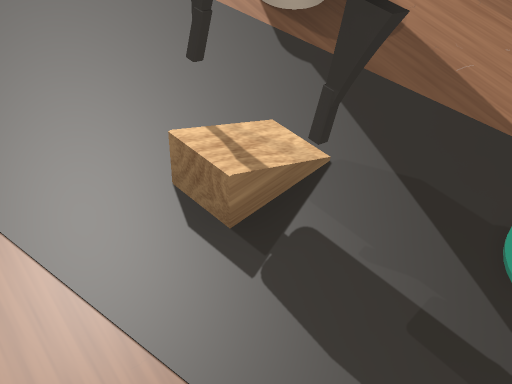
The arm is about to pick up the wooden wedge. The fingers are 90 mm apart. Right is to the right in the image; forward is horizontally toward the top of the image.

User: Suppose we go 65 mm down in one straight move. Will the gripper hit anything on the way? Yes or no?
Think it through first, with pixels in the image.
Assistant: Path of the gripper's tip: (252, 96) to (250, 184)
Height above the table: 55 mm to -10 mm
After 55 mm, a finger hits the table at (317, 216).
Answer: Yes
